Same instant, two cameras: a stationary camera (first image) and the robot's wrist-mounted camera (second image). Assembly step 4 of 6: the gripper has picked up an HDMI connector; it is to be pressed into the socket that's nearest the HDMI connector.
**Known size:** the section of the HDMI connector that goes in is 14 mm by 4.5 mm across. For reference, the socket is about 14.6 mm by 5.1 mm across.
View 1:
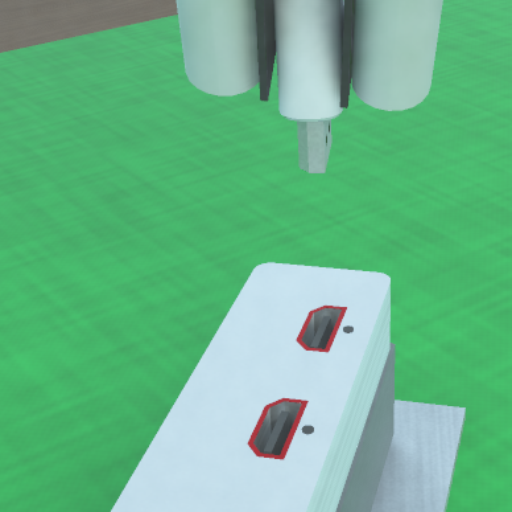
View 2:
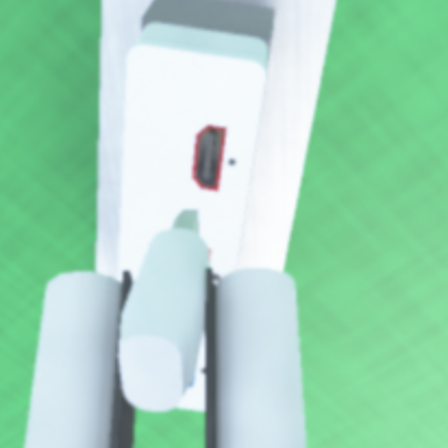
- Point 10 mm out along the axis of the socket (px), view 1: [319, 280]
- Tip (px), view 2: [188, 241]

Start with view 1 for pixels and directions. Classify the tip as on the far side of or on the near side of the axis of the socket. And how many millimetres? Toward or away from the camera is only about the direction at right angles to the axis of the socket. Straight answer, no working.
0.1 mm to the near side

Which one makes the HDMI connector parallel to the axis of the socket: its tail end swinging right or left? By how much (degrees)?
0°

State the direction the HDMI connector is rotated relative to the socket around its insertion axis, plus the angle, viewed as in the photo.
counterclockwise, 8°

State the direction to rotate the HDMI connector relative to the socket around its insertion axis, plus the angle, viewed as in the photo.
clockwise, 8°
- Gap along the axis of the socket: 33.5 mm
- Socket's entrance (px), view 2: [208, 158]

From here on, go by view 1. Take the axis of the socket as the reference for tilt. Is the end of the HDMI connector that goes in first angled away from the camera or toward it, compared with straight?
toward

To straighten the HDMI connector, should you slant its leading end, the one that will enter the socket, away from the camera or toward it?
away
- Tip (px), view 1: [315, 158]
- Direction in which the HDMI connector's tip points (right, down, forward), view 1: [0.03, 0.84, 0.54]
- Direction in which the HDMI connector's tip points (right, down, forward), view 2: [0.07, -0.50, 0.86]
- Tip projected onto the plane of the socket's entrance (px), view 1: [320, 327]
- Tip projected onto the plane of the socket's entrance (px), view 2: [208, 158]
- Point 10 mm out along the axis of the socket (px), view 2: [203, 179]
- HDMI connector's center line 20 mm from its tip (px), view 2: [169, 308]
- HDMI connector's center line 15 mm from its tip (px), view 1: [312, 69]
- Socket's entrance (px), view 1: [320, 327]

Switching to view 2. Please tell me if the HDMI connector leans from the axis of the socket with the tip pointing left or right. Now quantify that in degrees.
1° right
